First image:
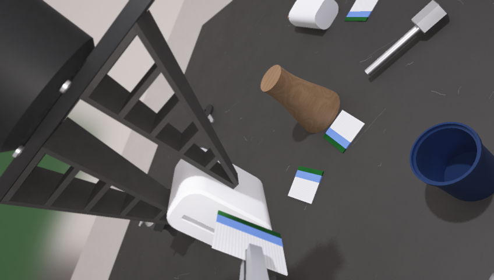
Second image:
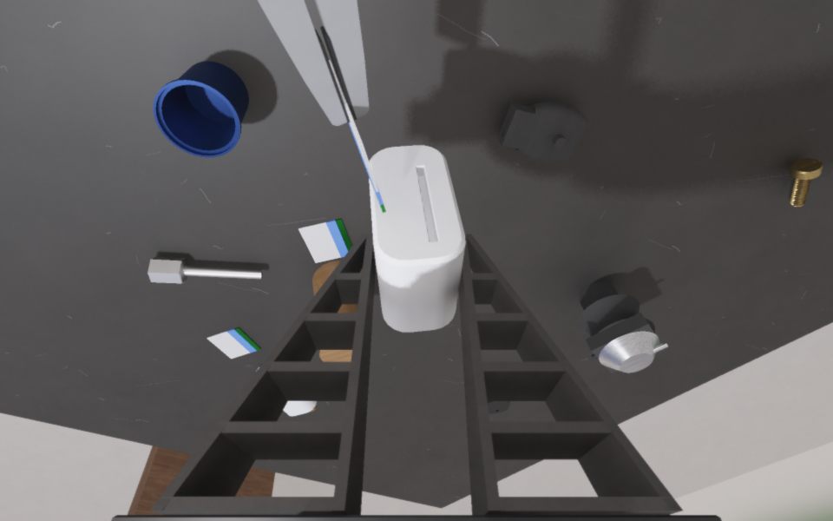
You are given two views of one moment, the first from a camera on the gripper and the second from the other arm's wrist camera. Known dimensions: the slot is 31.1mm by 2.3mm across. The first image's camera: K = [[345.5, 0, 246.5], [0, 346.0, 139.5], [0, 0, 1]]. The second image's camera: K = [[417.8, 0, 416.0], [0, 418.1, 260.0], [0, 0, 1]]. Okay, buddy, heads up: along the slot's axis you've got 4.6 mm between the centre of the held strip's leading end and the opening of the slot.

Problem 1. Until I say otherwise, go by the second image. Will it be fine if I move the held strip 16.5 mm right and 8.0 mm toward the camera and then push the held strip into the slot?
No. Swing the held strip's back end 7° right and 12° away from the camera, pivoting on its leading end. Roll it 12° clockwise, as seen from its back end. Then make that move, and guide it straight in.
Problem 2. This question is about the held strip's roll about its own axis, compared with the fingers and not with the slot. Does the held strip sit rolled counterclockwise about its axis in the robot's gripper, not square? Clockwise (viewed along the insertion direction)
no
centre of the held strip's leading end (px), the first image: (249, 222)
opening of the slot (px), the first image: (212, 230)
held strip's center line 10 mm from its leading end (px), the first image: (249, 235)
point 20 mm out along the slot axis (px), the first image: (212, 265)
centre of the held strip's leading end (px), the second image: (369, 172)
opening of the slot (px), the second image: (426, 200)
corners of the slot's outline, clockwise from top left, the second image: (416, 166), (423, 166), (438, 240), (429, 241)
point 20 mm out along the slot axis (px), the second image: (428, 143)
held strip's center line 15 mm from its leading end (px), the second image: (357, 137)
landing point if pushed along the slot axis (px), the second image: (370, 184)
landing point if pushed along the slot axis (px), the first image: (248, 215)
